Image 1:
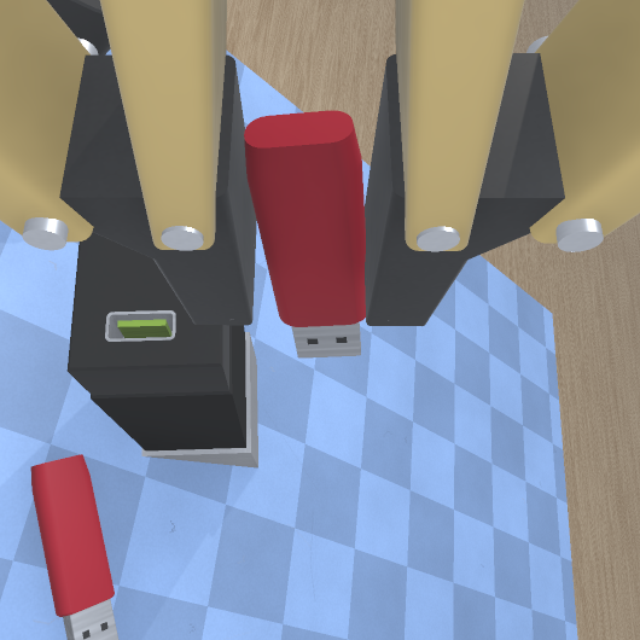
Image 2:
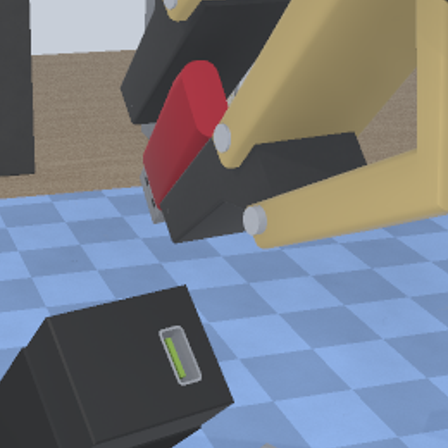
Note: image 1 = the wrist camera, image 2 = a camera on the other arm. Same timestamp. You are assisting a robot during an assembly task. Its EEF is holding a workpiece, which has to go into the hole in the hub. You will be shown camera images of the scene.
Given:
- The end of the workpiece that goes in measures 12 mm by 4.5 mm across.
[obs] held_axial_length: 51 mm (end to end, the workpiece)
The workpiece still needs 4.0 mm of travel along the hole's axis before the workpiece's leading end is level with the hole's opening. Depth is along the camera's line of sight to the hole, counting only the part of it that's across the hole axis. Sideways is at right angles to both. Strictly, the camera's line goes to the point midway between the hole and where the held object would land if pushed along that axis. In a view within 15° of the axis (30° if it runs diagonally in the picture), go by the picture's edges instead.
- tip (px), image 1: [329, 347]
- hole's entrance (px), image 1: [140, 325]
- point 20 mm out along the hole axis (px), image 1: [118, 284]
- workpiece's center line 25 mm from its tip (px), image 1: [317, 262]
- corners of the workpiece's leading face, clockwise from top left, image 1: [298, 339], [360, 336], [361, 356], [298, 359]
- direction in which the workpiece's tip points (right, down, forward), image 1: [0.12, 0.60, 0.79]
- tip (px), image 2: [155, 198]
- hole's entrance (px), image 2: [180, 355]
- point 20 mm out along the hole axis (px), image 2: [219, 320]
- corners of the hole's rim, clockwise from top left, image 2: [160, 332], [179, 327], [200, 377], [181, 383]
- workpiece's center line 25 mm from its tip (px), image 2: [176, 156]
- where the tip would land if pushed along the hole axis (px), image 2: [148, 207]
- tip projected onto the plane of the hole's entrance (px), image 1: [328, 354]
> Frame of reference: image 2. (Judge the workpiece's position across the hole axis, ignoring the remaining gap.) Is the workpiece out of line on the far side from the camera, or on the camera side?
On the far side from the camera, 24.9 mm.
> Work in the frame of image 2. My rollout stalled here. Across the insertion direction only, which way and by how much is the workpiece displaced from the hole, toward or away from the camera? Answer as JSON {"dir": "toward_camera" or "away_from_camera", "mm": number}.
{"dir": "away_from_camera", "mm": 24.9}
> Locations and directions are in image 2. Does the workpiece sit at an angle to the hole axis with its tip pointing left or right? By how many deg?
right, 1°
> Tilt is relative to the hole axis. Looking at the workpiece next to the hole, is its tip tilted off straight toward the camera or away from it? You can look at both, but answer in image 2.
Its tip is tilted off away from the camera.
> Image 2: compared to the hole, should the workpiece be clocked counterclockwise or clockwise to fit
counterclockwise
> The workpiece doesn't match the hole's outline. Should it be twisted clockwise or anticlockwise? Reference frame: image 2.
anticlockwise
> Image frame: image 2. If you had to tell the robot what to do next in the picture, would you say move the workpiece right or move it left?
I'd say move it right.
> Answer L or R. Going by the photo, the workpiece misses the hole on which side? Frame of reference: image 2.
L
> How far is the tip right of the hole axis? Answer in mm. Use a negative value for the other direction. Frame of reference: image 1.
35.1
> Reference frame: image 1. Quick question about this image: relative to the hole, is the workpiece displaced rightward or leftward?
It's displaced rightward.
